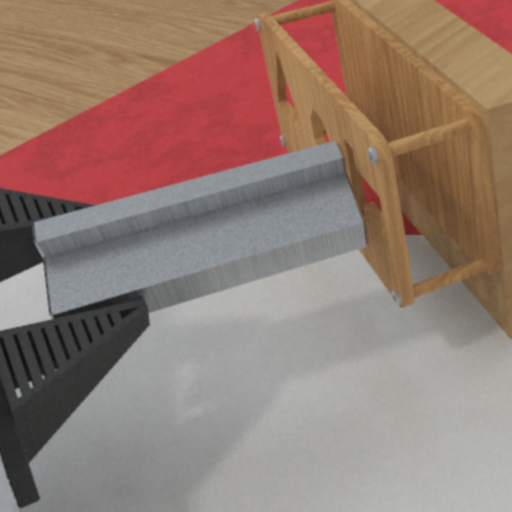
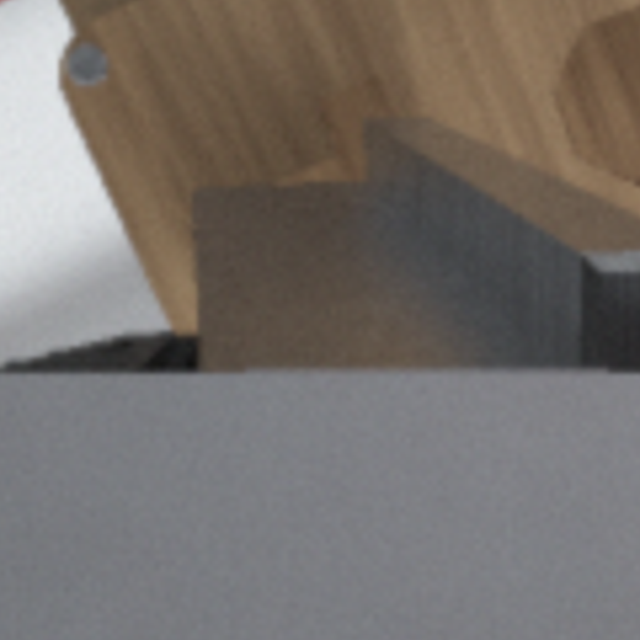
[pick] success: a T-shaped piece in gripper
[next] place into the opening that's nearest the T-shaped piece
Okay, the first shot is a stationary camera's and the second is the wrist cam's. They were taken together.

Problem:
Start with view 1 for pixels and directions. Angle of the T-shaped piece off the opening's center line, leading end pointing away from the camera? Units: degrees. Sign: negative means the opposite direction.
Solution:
-6.6
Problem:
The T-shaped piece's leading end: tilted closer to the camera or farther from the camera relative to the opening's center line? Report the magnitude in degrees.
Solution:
6.6° closer
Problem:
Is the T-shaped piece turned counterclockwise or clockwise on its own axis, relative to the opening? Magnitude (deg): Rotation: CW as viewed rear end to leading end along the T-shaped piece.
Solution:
21.3° clockwise
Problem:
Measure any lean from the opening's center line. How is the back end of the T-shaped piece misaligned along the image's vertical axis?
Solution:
Tilted up
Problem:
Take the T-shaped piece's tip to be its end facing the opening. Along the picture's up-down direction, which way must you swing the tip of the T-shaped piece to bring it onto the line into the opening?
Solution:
Upward
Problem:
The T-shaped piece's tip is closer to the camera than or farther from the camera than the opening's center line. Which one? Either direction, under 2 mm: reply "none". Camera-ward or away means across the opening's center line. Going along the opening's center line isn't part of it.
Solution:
none
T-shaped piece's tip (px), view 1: (354, 200)
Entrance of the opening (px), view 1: (366, 195)
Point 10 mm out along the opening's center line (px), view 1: (341, 204)
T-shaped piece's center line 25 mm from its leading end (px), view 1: (288, 219)
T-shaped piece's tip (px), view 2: (310, 235)
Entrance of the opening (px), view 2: (313, 226)
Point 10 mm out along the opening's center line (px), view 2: (312, 243)
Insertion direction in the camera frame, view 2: [-0.08, -0.37, 0.92]
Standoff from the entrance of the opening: 4.7 mm
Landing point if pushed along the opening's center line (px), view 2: (311, 227)
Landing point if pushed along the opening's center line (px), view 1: (366, 196)
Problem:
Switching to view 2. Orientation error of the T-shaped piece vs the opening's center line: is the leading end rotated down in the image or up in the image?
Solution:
Down
